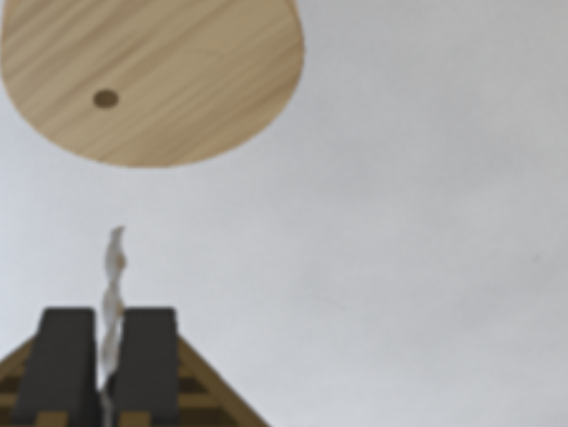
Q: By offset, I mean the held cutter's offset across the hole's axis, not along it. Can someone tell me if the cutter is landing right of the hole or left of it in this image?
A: It's landing right of it.
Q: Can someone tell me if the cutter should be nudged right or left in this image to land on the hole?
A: It should be nudged left.
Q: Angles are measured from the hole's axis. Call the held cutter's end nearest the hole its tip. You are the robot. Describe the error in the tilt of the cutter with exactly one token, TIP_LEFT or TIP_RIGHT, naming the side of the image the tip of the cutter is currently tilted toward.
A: TIP_RIGHT
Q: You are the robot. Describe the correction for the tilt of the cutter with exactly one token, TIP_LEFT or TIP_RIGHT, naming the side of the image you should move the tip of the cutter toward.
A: TIP_LEFT
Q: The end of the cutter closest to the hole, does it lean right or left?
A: It leans right.
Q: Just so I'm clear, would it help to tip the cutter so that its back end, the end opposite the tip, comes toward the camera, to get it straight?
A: No
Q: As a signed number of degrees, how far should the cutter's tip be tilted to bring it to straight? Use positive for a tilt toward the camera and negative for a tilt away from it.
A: +3°
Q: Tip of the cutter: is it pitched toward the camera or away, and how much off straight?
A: Away, 3°
